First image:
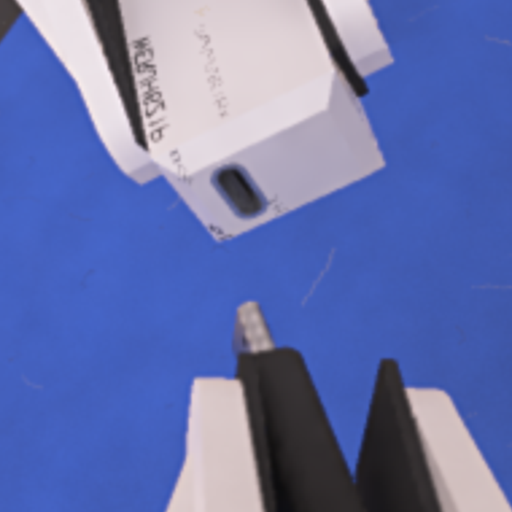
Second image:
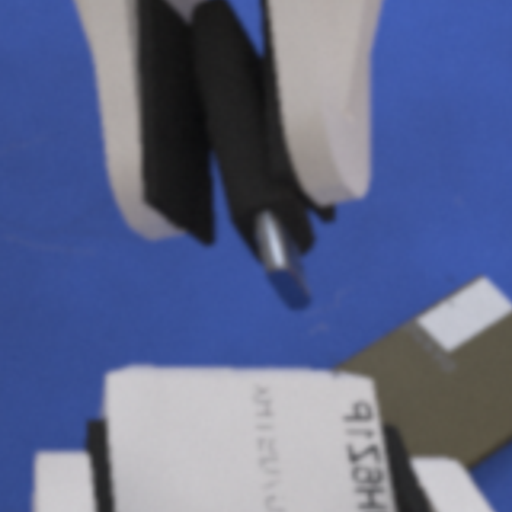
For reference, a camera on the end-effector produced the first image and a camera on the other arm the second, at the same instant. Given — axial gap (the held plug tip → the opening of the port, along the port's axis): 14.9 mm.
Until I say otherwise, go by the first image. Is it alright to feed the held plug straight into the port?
No. Tilt the held plug's tail end 6° left, pivoting on its tip. Roll it 31° counterclockwise, as seen from its tail end. Shift the held plug 3.1 mm right and 3.8 mm to the near side. Then push it straight in.
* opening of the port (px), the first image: (240, 191)
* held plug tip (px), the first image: (244, 325)
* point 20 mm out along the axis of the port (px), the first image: (279, 338)
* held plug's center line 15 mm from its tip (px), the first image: (290, 446)
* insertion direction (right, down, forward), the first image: [-0.15, -0.76, 0.63]
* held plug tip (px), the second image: (290, 290)
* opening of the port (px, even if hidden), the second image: (270, 406)
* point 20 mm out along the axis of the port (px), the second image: (248, 229)
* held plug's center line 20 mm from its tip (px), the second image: (249, 139)
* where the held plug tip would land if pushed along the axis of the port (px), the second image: (308, 424)
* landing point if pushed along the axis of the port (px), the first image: (218, 220)
